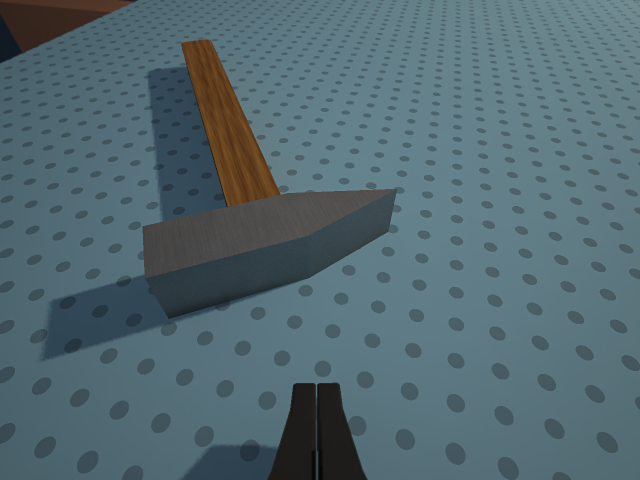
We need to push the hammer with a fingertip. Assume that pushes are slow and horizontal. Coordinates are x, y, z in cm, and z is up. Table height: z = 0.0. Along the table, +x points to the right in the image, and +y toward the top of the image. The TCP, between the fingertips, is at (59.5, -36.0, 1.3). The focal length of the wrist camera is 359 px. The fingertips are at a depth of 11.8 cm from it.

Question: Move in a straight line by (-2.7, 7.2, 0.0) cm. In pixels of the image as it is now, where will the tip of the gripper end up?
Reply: (259, 244)

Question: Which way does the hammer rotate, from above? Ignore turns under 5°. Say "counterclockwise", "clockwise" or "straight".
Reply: straight
